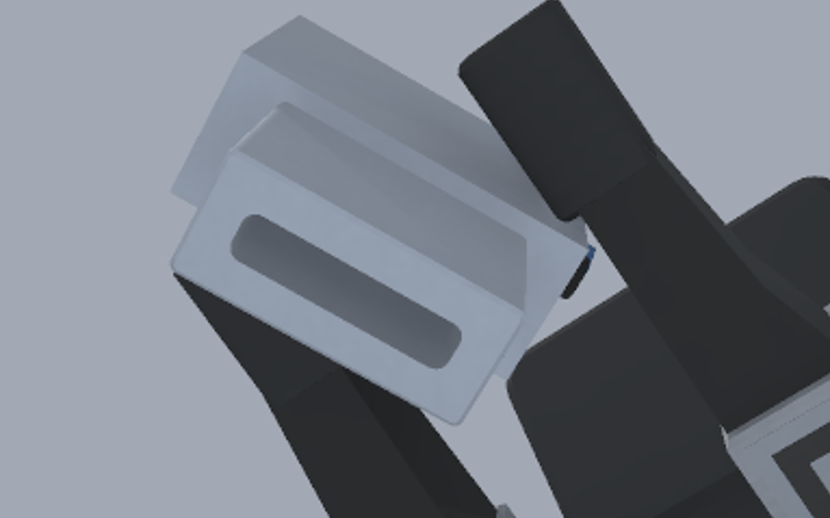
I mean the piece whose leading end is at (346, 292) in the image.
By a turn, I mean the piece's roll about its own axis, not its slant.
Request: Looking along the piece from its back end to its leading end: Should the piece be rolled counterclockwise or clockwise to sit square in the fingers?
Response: counterclockwise
